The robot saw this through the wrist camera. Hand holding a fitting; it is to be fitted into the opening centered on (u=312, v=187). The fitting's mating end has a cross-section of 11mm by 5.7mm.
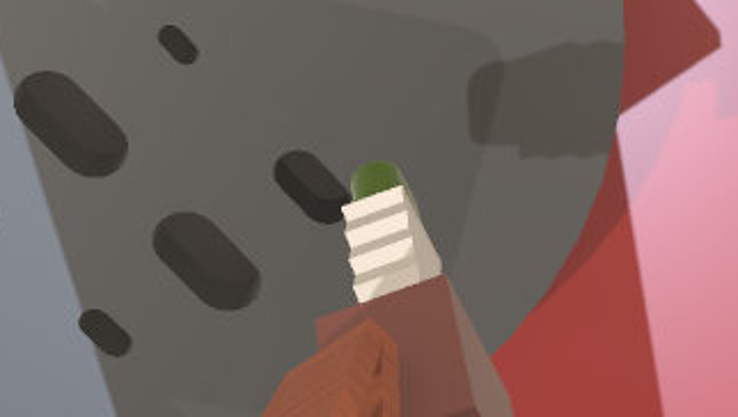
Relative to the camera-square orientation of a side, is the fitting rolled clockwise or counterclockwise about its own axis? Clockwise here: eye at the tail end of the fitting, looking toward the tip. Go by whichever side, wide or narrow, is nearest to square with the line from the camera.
counterclockwise
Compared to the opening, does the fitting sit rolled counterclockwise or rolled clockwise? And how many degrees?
clockwise, 18°
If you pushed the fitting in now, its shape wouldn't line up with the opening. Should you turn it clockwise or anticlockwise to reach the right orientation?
Turn it anticlockwise.
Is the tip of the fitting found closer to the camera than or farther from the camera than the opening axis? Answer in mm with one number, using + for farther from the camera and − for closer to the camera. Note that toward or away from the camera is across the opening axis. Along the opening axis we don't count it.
-8.2
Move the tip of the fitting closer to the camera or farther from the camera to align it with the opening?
farther
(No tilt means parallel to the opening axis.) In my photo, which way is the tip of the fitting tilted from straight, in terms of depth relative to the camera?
Toward the camera
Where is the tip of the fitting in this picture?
(384, 192)
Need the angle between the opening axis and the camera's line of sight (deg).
32°
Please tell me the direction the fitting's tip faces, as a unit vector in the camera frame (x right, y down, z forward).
[-0.16, -0.55, 0.82]
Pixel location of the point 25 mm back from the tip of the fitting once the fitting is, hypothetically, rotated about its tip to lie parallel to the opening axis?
(379, 337)
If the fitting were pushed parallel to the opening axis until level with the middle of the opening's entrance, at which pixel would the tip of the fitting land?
(386, 133)
